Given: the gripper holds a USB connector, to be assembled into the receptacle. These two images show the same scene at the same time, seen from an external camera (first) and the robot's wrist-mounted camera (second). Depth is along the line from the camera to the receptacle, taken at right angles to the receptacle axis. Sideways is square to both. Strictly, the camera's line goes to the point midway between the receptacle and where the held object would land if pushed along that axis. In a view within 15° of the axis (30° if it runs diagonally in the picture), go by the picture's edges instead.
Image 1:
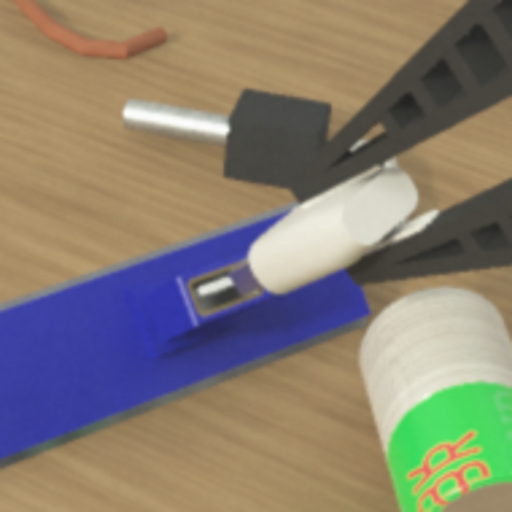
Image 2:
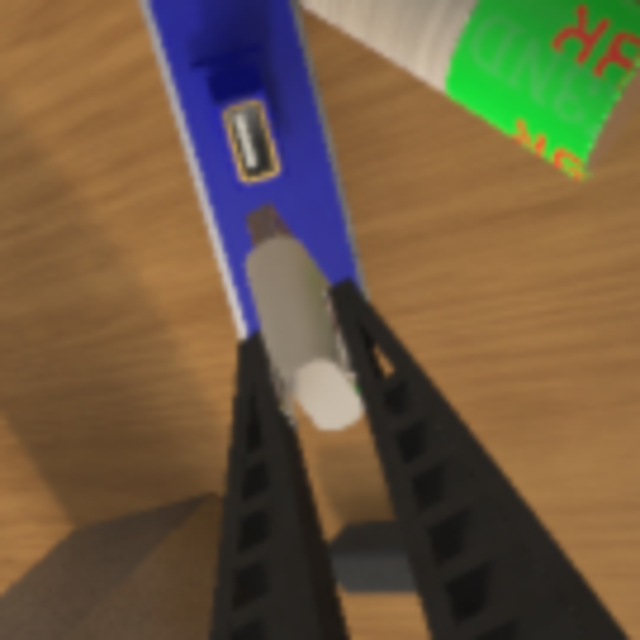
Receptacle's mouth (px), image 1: x=226, y=287
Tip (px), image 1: x=260, y=263
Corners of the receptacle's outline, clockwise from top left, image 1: x=190, y=283, x=250, y=262, x=260, y=291, x=201, y=313
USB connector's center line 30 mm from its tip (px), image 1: x=350, y=220
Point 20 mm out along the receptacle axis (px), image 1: x=286, y=258
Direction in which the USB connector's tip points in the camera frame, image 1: [-0.34, 0.01, 0.94]
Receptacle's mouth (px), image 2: x=251, y=141
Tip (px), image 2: x=276, y=234
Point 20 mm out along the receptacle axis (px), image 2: x=267, y=194
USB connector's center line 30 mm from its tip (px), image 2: x=314, y=356
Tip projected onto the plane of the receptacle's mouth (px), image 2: x=257, y=174
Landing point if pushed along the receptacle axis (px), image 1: x=196, y=295

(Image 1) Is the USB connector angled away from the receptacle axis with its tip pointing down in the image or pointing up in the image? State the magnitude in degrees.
0 deg

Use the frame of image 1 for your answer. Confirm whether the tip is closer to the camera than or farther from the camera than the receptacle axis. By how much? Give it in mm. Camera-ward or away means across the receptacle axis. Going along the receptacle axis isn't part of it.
Closer, 6 mm

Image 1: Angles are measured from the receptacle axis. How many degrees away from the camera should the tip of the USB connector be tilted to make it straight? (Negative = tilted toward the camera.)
-6°

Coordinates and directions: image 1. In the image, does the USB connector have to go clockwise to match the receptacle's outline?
Yes.

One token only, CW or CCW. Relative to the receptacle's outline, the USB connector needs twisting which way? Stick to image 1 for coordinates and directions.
CW

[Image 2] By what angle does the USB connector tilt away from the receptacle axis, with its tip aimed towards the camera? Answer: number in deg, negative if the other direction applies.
6
